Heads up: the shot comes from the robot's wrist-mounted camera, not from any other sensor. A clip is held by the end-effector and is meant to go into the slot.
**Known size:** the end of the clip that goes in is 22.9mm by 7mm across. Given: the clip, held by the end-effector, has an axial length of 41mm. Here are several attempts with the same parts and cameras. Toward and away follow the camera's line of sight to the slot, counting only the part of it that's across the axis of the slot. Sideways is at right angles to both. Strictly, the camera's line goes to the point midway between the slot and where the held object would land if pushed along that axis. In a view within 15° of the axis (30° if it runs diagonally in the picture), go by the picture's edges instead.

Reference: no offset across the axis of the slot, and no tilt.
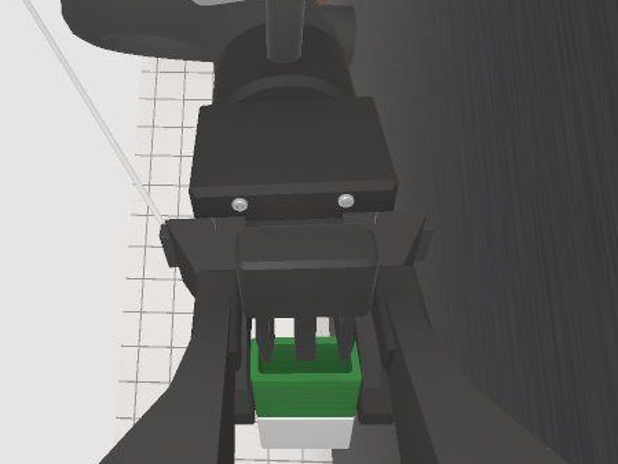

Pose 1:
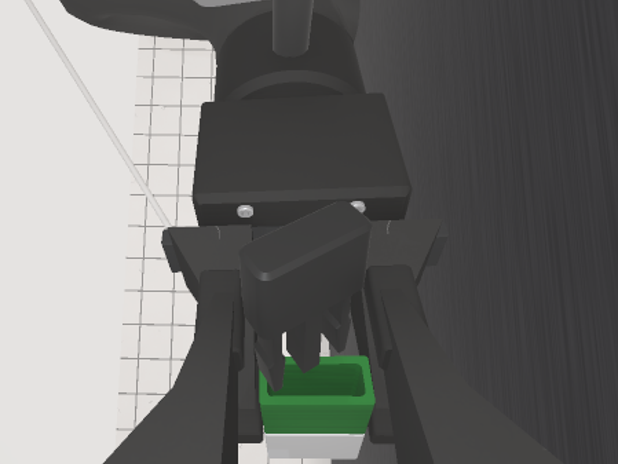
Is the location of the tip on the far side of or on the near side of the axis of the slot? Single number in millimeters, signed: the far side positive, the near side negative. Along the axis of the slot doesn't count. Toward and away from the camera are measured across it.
2.6
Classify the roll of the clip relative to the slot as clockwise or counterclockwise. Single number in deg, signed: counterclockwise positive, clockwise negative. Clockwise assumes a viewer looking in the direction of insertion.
31.6
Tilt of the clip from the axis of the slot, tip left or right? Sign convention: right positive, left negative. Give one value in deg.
-0.1
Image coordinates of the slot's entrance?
[314, 379]
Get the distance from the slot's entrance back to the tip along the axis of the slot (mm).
5.6 mm

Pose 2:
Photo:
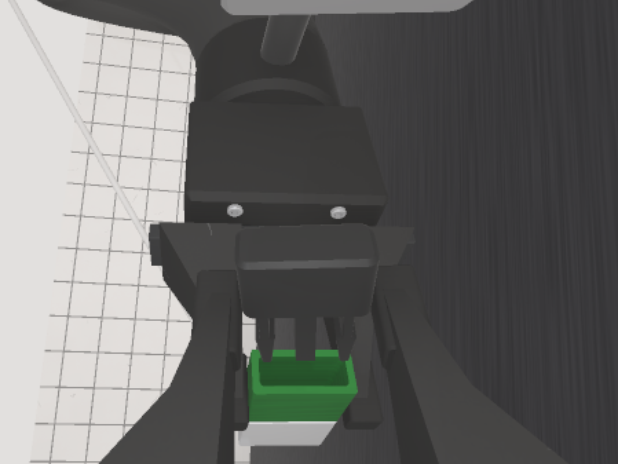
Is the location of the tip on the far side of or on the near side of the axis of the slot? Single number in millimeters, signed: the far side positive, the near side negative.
0.0
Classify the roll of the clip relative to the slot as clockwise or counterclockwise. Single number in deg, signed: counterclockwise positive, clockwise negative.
-3.2
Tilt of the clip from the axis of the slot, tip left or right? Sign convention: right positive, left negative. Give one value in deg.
9.9
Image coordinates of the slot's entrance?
[303, 371]
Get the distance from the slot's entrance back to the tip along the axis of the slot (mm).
12.6 mm

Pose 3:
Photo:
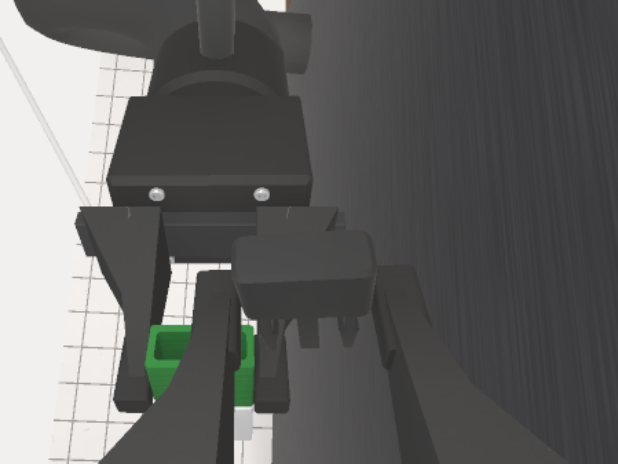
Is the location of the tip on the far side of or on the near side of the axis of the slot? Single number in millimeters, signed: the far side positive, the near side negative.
2.4
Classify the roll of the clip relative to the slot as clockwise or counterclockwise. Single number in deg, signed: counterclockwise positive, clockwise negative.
-1.2
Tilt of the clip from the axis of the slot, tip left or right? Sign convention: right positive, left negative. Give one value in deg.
7.3
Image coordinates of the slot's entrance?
[200, 345]
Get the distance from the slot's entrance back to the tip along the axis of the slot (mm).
3.9 mm
